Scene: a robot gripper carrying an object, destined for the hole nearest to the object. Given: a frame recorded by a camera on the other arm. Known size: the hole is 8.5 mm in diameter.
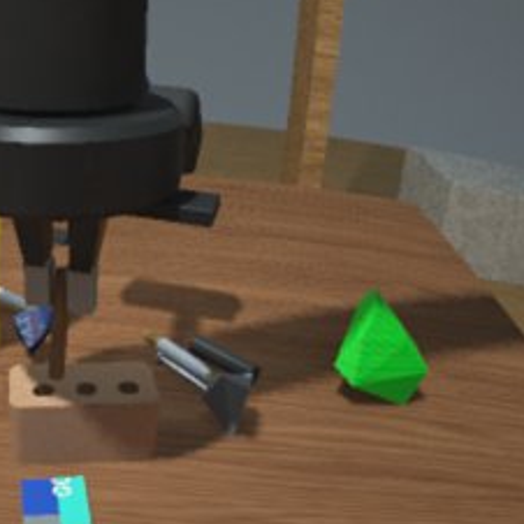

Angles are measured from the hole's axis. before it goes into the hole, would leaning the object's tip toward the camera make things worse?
yes
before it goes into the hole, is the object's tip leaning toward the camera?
yes
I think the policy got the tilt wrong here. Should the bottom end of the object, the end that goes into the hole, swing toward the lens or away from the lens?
away
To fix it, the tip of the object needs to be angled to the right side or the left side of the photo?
It needs to be angled to the right side.
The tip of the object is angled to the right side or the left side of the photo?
It is angled to the left side.
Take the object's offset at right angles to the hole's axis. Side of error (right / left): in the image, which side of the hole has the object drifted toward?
Right
